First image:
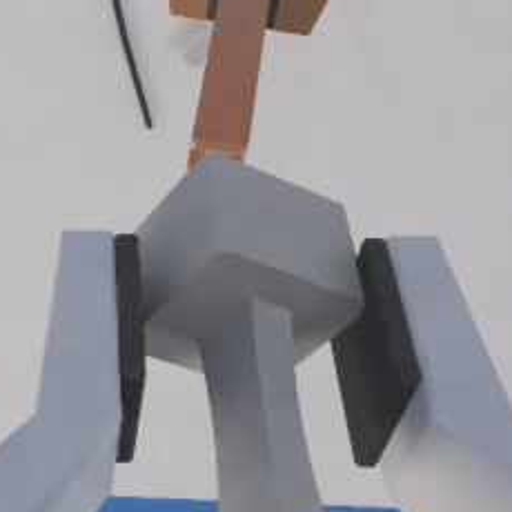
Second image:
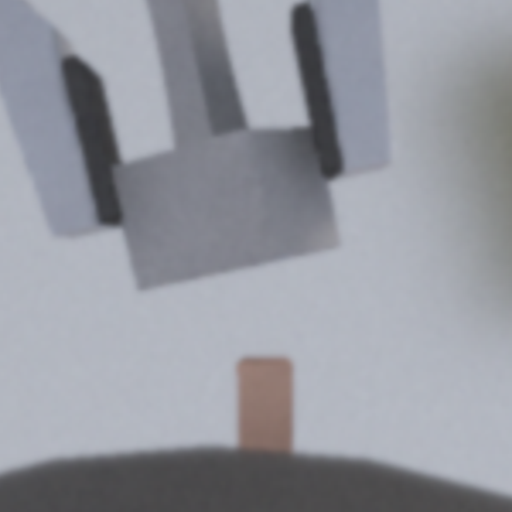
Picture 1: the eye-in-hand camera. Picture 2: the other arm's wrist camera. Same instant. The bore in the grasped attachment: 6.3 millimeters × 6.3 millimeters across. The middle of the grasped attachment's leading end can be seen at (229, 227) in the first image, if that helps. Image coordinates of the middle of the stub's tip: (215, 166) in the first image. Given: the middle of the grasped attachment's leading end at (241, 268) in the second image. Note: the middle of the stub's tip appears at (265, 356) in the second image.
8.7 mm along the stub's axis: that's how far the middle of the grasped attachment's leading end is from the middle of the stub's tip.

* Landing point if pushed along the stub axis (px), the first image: (239, 163)
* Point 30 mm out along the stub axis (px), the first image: (172, 416)
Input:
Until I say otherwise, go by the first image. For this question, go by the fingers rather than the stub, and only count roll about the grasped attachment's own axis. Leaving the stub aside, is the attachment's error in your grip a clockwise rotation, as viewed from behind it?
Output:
Yes
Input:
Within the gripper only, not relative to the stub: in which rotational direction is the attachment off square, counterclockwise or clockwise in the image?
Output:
Clockwise
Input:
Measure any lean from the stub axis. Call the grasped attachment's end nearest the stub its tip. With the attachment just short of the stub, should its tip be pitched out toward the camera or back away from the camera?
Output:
Out toward the camera
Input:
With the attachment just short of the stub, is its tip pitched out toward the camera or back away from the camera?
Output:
Back away from the camera
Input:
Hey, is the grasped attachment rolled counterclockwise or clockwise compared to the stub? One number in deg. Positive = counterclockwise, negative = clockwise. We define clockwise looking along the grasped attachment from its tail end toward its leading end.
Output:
-27.1
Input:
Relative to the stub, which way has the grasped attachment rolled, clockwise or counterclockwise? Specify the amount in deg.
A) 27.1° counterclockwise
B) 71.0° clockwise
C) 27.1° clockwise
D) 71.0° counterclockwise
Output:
C
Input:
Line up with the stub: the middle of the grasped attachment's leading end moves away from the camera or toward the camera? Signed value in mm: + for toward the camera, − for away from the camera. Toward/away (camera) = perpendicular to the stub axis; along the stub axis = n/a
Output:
-1.0
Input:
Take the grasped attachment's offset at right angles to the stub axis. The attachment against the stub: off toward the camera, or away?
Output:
toward the camera
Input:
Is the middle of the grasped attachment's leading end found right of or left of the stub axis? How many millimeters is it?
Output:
Right, 2.4 mm
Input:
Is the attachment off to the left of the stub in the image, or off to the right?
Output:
It's off to the right.
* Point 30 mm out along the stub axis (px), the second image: (263, 47)
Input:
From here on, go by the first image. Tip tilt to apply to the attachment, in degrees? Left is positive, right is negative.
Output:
-12.1°
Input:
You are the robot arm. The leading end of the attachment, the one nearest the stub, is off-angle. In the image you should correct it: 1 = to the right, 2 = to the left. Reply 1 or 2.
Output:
1
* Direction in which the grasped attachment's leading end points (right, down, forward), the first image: [0.01, -0.76, 0.65]
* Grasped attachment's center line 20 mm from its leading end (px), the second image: (196, 62)
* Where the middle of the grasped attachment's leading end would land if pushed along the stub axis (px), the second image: (242, 356)
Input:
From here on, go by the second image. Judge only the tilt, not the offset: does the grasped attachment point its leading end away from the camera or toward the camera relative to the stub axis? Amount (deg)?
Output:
Away, 2.0°
